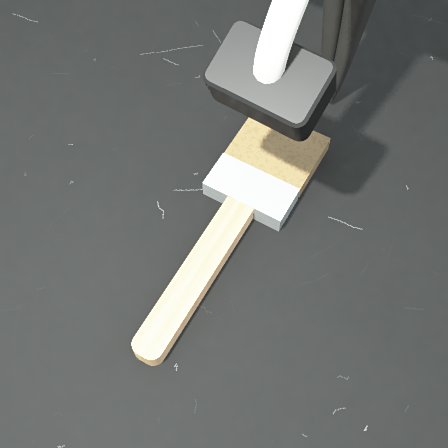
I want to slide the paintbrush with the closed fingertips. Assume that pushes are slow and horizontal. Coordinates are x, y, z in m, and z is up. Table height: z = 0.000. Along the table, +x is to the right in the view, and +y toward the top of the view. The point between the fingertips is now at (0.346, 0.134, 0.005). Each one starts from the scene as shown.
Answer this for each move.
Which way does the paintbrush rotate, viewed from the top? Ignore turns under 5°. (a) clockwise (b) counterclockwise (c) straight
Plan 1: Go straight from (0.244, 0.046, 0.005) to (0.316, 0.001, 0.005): b
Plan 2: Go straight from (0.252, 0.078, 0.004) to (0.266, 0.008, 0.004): b
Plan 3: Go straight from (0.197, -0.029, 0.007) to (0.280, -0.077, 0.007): b
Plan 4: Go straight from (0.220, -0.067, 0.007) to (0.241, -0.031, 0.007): c
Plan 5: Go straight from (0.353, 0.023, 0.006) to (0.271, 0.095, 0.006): b
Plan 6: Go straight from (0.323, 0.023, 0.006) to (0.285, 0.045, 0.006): c
